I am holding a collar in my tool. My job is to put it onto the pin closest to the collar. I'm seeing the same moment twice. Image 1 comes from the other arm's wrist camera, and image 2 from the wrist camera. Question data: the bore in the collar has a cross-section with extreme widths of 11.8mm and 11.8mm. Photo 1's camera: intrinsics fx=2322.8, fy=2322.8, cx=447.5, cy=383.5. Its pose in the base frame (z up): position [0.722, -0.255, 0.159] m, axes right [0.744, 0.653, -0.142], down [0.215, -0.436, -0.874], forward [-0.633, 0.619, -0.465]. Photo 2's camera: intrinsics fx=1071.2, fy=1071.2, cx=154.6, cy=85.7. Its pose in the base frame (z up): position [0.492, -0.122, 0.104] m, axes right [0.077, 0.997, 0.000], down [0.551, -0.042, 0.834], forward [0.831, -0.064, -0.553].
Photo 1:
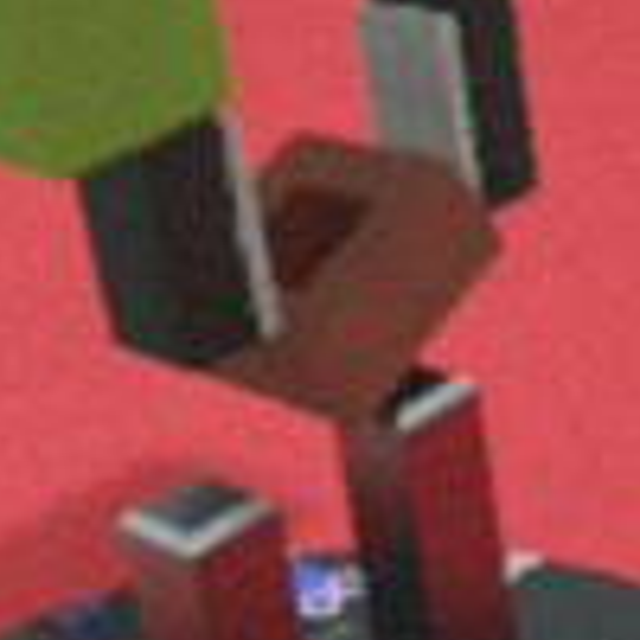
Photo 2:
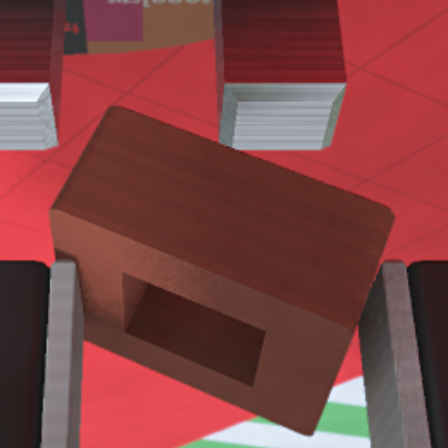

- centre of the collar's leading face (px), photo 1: (352, 311)
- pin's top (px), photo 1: (400, 383)
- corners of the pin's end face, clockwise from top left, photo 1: (341, 391), (402, 356), (460, 376), (399, 412)
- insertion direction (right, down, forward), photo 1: [0.14, 0.87, 0.46]
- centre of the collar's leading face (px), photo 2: (237, 226)
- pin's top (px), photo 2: (280, 126)
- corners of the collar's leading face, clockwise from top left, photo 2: (108, 99), (399, 208), (349, 335), (114, 239)
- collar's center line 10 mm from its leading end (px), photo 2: (192, 326)
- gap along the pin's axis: 10 mm
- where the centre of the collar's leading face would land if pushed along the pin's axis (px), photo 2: (233, 126)
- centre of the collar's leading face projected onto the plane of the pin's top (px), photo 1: (368, 402)

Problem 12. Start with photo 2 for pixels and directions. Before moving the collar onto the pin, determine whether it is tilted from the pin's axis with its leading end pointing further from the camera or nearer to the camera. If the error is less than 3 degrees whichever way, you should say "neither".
further

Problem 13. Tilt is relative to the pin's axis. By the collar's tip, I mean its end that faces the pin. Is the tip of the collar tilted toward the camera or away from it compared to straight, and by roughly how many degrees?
Away from the camera, 5°

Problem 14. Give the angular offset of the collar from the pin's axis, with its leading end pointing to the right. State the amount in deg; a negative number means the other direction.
+24

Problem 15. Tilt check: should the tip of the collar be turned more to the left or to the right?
left

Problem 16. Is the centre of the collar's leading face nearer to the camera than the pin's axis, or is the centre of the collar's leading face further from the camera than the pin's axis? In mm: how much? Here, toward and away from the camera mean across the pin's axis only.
0 mm

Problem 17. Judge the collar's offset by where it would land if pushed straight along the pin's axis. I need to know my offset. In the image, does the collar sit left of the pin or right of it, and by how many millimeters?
Left of it, 4 mm

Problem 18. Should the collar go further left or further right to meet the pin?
right

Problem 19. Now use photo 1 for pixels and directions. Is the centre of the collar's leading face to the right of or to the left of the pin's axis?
left
